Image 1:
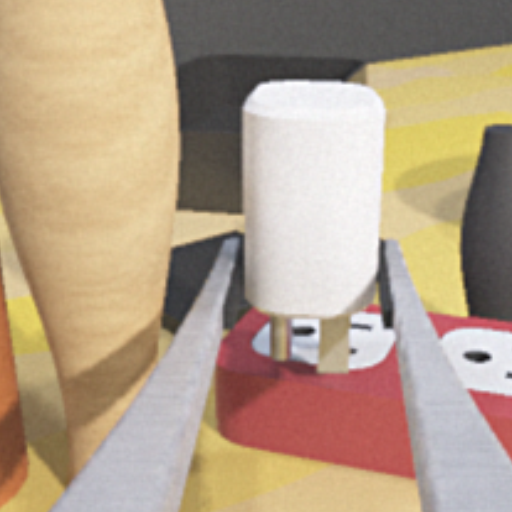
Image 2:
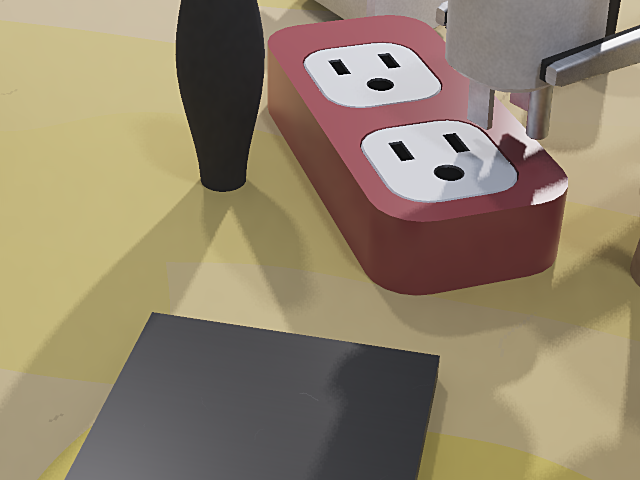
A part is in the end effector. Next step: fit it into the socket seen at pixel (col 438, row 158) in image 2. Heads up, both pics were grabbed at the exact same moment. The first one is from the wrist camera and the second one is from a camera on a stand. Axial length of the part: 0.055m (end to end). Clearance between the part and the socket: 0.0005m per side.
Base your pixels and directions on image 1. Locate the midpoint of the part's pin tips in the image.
(308, 357)

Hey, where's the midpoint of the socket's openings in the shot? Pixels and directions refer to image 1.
(326, 334)

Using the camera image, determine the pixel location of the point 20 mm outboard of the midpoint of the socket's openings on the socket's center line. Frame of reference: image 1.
(326, 253)

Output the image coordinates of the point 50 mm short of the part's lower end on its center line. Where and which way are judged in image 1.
(314, 122)

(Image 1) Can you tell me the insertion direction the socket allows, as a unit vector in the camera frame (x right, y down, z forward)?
[0.00, 0.93, 0.36]

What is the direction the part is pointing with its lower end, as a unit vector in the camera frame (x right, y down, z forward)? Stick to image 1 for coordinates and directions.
[-0.03, 0.94, 0.34]

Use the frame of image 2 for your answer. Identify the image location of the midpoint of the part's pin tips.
(517, 125)

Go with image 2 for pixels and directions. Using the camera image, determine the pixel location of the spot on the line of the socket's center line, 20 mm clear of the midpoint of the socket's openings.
(445, 74)

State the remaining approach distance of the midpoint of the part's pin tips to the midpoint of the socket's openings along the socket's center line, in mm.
3.8 mm

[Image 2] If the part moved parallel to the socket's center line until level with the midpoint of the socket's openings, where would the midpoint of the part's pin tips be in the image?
(515, 140)

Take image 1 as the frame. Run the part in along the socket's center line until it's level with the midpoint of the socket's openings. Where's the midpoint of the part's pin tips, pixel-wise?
(308, 373)

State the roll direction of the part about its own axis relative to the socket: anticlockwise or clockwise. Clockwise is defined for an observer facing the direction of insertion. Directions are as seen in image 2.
Anticlockwise

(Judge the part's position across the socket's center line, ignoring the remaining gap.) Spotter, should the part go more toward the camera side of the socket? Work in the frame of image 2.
Yes

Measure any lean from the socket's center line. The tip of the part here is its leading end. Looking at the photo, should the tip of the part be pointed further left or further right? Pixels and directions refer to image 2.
It should be pointed further left.

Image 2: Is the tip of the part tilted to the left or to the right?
The tip is tilted to the right.

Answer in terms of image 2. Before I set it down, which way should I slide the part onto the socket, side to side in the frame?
Left

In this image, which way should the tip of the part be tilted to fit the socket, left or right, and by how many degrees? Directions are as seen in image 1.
Right, 2 degrees
